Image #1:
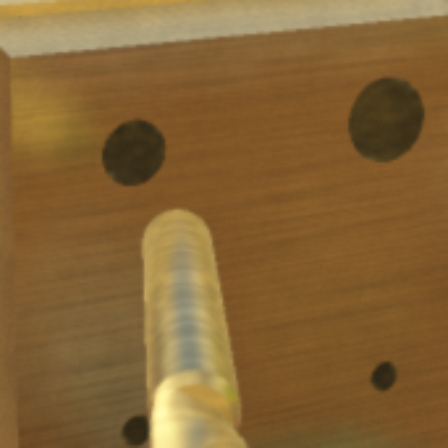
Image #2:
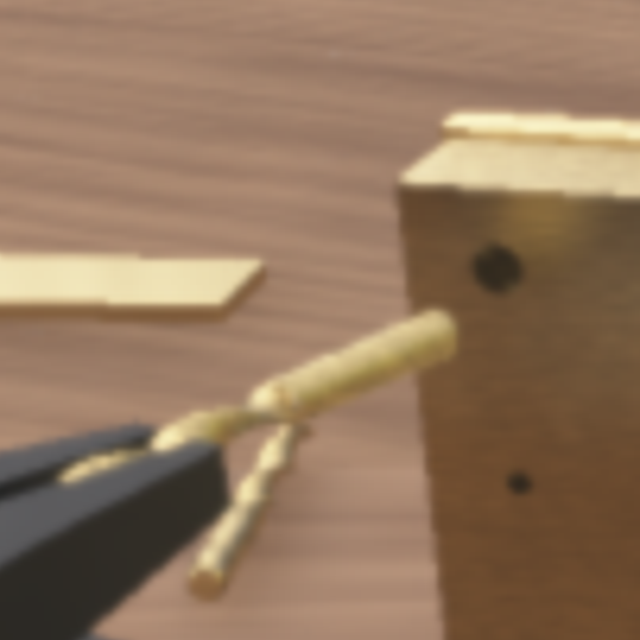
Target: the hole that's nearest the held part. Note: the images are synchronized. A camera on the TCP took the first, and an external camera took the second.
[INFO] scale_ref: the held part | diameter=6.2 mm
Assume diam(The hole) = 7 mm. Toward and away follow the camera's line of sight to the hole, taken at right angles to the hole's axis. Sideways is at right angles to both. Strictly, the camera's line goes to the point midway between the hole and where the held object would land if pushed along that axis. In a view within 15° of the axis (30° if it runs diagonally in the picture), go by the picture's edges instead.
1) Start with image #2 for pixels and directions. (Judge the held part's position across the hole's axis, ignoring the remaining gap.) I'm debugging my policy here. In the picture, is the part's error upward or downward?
Downward
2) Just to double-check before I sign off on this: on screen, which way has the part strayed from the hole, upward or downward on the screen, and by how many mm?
Downward, 2 mm
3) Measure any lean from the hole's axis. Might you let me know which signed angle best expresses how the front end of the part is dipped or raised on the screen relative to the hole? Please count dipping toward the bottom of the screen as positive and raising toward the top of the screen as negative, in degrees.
+12°
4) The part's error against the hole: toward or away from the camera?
Away
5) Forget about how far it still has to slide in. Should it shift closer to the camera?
Yes
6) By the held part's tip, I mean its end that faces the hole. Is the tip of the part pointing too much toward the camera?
Yes
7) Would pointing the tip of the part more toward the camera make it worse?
Yes
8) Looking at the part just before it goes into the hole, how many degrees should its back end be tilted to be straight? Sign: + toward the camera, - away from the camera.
+15°
